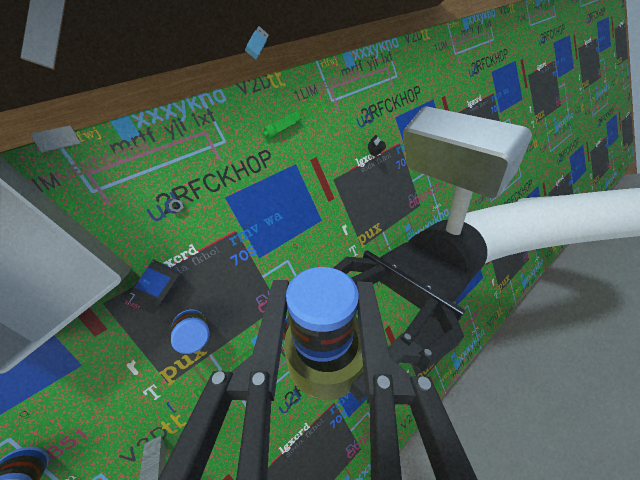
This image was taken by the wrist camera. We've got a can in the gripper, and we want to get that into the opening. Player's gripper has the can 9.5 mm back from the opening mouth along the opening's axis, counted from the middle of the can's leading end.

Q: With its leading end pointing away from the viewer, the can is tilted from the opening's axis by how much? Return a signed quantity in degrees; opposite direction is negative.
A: 0

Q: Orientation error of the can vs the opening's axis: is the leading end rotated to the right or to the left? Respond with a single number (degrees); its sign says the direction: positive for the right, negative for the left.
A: 0

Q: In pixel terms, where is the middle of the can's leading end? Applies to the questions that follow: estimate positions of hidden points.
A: [322, 332]

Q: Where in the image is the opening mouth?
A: [326, 339]

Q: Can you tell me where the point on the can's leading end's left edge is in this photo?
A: [295, 332]

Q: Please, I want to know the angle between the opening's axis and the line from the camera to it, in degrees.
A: 30 degrees

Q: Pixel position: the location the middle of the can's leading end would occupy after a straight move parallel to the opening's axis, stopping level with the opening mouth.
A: [322, 341]

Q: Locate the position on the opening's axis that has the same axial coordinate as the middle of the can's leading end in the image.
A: [326, 331]
